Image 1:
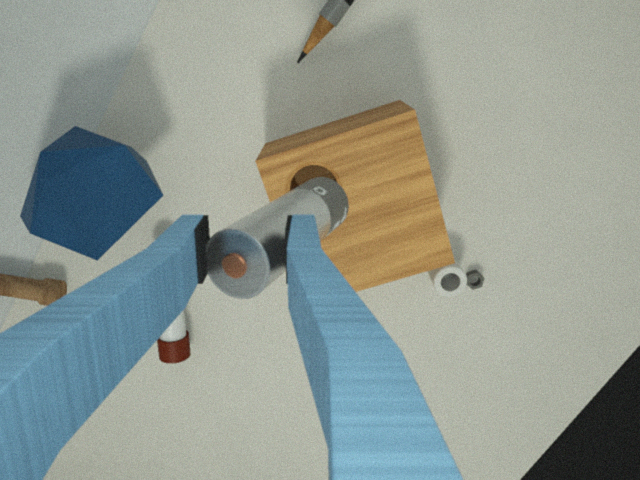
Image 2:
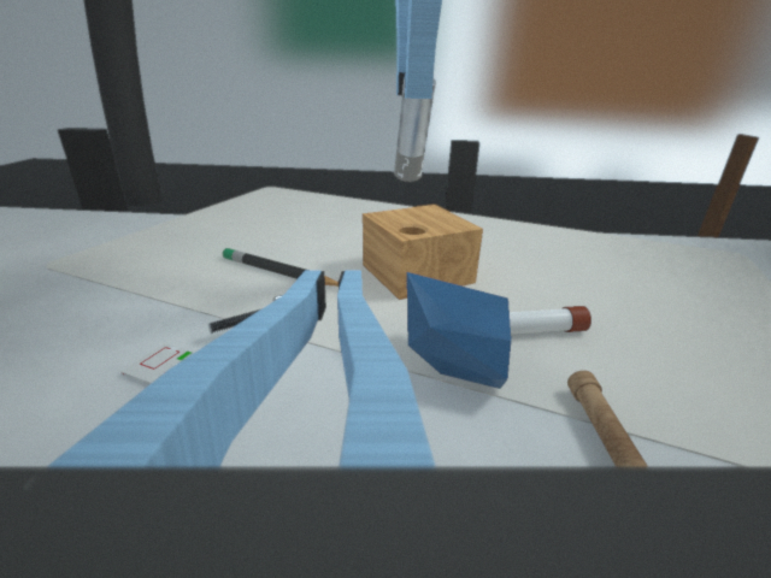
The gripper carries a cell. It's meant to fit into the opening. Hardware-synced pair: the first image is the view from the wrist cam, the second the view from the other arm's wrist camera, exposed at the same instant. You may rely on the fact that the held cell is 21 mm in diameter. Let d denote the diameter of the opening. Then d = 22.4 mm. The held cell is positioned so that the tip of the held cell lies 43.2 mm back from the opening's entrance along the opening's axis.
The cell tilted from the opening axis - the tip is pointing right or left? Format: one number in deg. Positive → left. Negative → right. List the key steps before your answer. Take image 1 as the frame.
Tip at x=323, y=203
50 mm back along its center line: x=266, y=243
If it were straight, that would be at x=324, y=246
The difference has a component of 57.8 px left
At about 3.25 px/mm, that's 57.8 / 3.25 = 17.8 mm
Its tail end leans asin(17.8 / 50) = 21° that way, so its tip points right
Answer: -21
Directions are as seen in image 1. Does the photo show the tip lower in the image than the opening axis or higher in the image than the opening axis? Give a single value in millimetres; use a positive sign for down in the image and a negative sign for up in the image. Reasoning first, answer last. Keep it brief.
Tip at x=323, y=203, opening at x=313, y=189
Gap along the axis ≈ 43.2 mm
Pushed straight in, it lands at x=322, y=179
Its miss has a component of 10.6 px up in the image
Scale that way ≈ 2.13 px/mm
Offset = 10.6 / 2.13 = 5.0 mm
Answer: -5.0
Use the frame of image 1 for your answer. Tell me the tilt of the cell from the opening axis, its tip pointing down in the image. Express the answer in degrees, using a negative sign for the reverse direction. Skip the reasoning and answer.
0
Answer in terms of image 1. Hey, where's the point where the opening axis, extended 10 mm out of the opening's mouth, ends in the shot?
x=313, y=194
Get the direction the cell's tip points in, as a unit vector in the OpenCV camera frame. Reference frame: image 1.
[0.36, -0.30, 0.88]
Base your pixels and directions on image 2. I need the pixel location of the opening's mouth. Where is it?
x=412, y=229
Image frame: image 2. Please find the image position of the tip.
x=407, y=174
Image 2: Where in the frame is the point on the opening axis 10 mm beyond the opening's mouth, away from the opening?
x=412, y=217
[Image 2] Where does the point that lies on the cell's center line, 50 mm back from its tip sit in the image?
x=416, y=110
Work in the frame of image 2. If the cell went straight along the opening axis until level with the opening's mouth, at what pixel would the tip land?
x=405, y=227
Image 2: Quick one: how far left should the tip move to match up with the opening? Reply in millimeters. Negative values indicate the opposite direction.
-5.8
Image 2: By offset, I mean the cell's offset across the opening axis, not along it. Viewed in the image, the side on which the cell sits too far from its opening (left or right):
Left
